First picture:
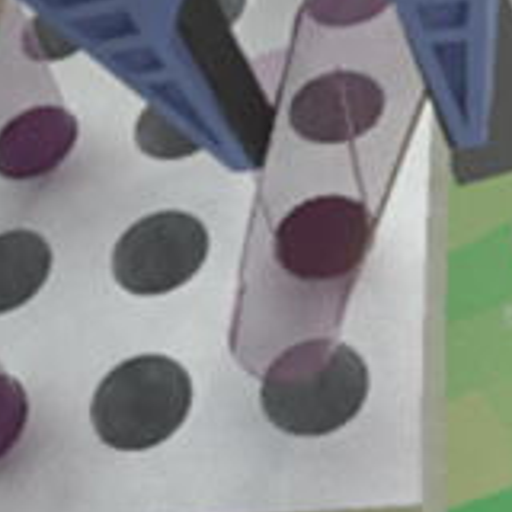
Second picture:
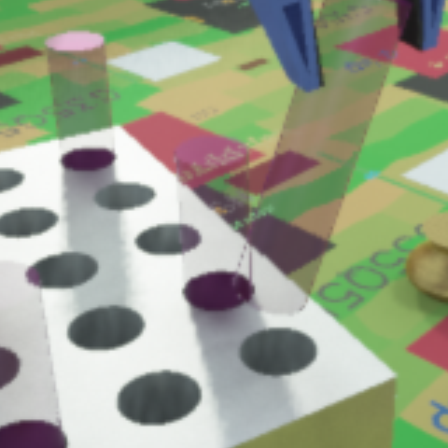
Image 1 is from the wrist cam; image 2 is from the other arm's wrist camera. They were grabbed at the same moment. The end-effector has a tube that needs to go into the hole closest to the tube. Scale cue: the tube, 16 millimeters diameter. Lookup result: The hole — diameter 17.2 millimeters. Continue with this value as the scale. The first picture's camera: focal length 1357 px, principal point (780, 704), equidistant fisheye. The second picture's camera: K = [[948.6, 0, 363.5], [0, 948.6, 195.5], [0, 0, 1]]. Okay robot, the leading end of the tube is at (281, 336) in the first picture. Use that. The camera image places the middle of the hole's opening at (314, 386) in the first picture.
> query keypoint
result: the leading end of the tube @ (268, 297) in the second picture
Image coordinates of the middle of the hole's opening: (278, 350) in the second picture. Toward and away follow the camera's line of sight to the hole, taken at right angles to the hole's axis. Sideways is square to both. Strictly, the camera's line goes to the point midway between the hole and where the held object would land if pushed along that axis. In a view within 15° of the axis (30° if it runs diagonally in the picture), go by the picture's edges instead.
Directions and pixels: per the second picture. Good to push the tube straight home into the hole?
No. Swing the tube's upper end 18° left and 7° closer to the camera, pivoting on its lower end. Move the tube 2.0 mm right and 0.9 mm farther from the camera. Then push it straight in.
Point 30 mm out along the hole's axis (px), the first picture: (275, 278)
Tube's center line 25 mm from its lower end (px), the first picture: (306, 246)
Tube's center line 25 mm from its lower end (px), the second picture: (304, 190)
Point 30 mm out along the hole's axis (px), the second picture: (277, 231)
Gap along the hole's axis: 14.7 mm
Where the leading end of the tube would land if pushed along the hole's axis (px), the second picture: (269, 353)
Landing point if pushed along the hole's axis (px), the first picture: (300, 386)
